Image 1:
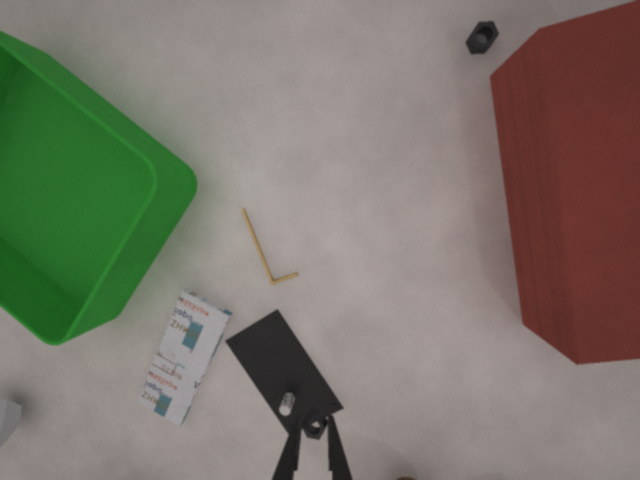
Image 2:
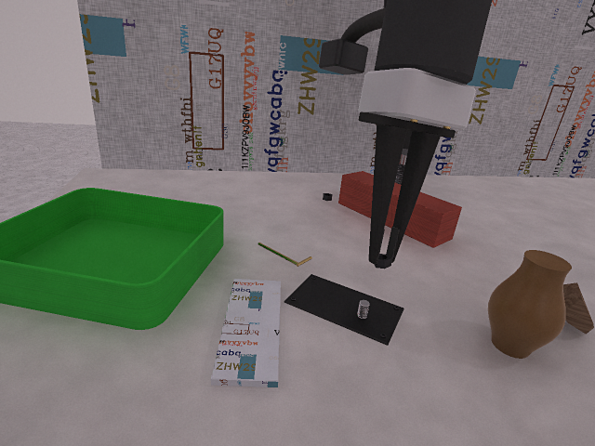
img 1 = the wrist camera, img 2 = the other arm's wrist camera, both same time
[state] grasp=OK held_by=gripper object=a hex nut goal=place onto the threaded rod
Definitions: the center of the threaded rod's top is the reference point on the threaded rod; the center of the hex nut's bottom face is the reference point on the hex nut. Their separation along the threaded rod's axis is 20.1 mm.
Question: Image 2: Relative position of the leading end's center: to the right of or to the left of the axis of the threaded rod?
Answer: right
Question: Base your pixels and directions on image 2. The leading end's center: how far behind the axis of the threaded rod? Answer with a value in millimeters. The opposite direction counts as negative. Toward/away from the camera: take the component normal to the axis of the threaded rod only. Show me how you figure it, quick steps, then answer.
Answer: Image 2: leading end at (382, 264), threaded rod at (364, 302)
Image 1: leading end at (316, 419), threaded rod at (284, 410)
Let g be the gap along the axis, d the offset away from image 2's camera, and s the offset to the right in image 2
s ≈ 7.4 mm
In image 2 it looks 32.8 mm out along the axis: 0.81 g + 0.58 d - 0.01 s = 32.8
In image 1 it looks -2.0 mm out along the axis: 0.69 g - 0.65 d + 0.32 s = -2.0
Solving: g = 20.3 mm, d = 28.3 mm
=> 28.3
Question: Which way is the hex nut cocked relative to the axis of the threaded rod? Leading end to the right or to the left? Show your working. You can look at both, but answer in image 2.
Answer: Leading end at (382, 264)
10 mm back along its center line: (381, 253)
If it were straight, that would be at (384, 254)
The difference has a component of 2.9 px to the left
At about 1.28 px/mm, that's 2.9 / 1.28 = 2.3 mm
Its back end leans asin(2.3 / 10) = 13° that way, so its leading end points to the right
=> right
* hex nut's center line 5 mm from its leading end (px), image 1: (313, 425)
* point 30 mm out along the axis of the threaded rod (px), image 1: (270, 451)
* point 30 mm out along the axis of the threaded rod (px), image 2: (371, 269)
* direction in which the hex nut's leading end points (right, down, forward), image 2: [0.12, 0.94, 0.33]
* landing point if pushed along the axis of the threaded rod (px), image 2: (378, 285)
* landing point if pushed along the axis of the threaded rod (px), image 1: (321, 394)
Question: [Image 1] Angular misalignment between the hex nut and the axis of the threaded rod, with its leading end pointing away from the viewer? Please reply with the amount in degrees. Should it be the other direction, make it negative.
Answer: 8
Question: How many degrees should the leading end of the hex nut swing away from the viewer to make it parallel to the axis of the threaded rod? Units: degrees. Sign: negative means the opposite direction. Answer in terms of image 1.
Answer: -8
